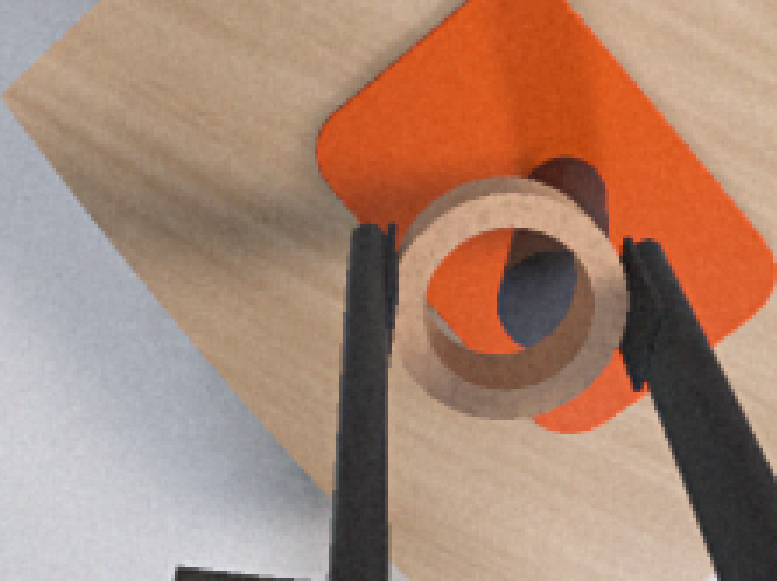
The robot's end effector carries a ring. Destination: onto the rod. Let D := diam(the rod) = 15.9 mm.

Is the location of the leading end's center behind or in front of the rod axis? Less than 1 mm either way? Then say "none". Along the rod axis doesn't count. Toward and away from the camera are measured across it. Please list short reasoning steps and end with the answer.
Leading end at x=500, y=281, rod at x=554, y=303
Gap along the axis ≈ 6.9 mm
Pushed straight on, it lands at x=504, y=263
Its miss has a component of 32.6 px toward the viewer
Scale that way ≈ 6.76 px/mm
Offset = 32.6 / 6.76 = 4.8 mm
Final answer: In front
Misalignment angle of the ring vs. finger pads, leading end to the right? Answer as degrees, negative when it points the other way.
4
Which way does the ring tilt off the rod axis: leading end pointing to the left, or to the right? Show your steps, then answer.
Leading end at x=500, y=281
10 mm back along its center line: x=506, y=300
If it were straight, that would be at x=493, y=309
The difference has a component of 11.6 px to the right
At about 8.24 px/mm, that's 11.6 / 8.24 = 1.4 mm
Its back end leans asin(1.4 / 10) = 8° that way, so its leading end points to the left
Final answer: Left
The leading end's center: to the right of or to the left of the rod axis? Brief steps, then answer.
Leading end at x=500, y=281, rod at x=554, y=303
Gap along the axis ≈ 6.9 mm
Pushed straight on, it lands at x=504, y=263
Its miss has a component of 55.9 px to the left
Scale that way ≈ 7.29 px/mm
Offset = 55.9 / 7.29 = 7.7 mm
Final answer: Left
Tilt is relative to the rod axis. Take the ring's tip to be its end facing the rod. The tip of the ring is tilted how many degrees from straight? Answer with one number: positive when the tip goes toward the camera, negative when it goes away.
-8°
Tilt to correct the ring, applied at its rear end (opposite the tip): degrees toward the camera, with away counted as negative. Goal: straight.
-8°
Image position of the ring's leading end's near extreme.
x=515, y=176
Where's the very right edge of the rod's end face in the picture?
x=611, y=311
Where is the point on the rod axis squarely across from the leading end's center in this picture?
x=552, y=322
